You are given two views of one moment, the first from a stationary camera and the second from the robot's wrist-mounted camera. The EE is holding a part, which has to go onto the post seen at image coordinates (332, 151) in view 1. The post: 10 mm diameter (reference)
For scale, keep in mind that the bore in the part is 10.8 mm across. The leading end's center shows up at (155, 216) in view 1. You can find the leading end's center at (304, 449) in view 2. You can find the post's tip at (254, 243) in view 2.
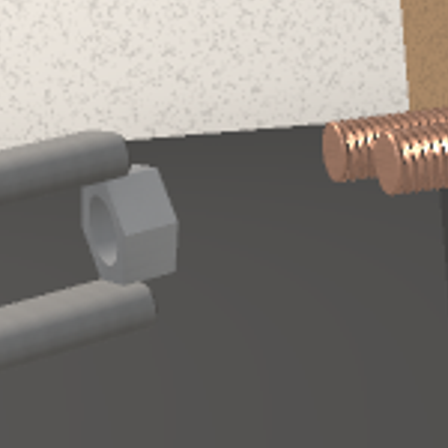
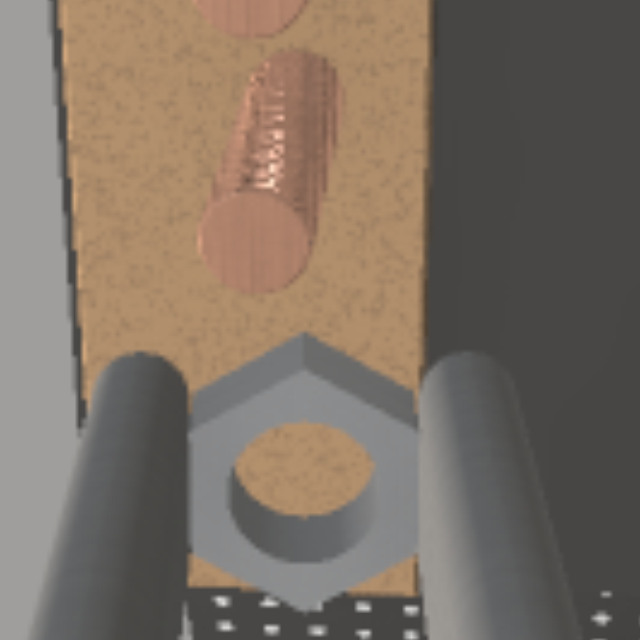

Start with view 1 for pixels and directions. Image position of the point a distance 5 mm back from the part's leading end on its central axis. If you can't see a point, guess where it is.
(124, 224)
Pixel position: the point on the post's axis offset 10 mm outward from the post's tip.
(271, 160)
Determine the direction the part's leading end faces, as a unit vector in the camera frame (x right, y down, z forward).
[0.82, -0.17, 0.54]
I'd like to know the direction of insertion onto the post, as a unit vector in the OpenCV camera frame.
[0.90, -0.08, 0.43]
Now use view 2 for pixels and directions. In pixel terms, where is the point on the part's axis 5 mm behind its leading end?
(304, 475)
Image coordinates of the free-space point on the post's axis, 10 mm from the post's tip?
(240, 293)
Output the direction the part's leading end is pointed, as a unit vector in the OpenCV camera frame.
[0.00, -0.39, 0.92]
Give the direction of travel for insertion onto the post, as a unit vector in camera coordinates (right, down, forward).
[0.09, -0.50, 0.86]
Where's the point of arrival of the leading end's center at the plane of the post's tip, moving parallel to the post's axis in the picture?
(334, 293)
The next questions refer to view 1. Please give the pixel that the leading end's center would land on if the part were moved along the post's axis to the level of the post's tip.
(326, 192)
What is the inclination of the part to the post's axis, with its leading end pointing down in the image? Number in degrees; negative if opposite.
-6.1
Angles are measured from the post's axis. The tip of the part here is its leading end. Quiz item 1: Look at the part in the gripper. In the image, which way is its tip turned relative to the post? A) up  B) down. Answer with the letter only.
A
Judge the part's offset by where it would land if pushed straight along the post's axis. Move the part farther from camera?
No
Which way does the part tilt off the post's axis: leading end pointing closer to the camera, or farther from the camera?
farther
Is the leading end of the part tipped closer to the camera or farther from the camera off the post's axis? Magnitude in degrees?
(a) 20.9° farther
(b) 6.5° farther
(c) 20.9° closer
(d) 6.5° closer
b
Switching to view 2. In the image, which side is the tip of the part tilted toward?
Left
